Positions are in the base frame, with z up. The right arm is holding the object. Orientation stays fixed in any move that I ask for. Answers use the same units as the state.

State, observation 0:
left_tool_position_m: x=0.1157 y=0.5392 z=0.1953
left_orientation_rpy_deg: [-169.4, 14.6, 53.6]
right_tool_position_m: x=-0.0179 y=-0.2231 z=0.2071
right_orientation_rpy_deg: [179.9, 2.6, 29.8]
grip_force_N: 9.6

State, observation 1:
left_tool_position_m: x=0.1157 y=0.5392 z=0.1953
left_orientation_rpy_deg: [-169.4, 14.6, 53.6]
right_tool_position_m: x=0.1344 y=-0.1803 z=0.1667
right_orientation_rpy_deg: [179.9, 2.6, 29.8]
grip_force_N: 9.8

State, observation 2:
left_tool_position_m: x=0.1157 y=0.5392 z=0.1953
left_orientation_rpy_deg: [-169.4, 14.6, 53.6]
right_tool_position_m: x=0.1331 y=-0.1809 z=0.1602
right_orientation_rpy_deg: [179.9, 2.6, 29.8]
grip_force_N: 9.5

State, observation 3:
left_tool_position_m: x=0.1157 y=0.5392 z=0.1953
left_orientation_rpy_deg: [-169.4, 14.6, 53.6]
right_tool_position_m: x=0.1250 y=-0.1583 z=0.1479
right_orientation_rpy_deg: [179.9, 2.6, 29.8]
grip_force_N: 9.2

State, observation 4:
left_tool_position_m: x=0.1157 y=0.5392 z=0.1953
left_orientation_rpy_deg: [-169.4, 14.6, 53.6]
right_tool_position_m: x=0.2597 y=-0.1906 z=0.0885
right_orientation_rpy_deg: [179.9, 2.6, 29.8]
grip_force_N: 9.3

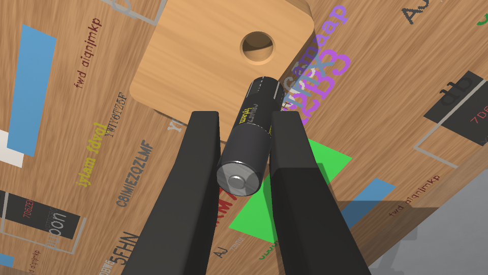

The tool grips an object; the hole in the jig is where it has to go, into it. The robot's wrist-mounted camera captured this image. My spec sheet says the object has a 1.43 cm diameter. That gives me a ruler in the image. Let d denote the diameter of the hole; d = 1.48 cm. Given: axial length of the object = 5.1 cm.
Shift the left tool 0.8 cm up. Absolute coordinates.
x=0.1157 y=0.5392 z=0.2033
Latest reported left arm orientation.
[-169.4, 14.6, 53.6]
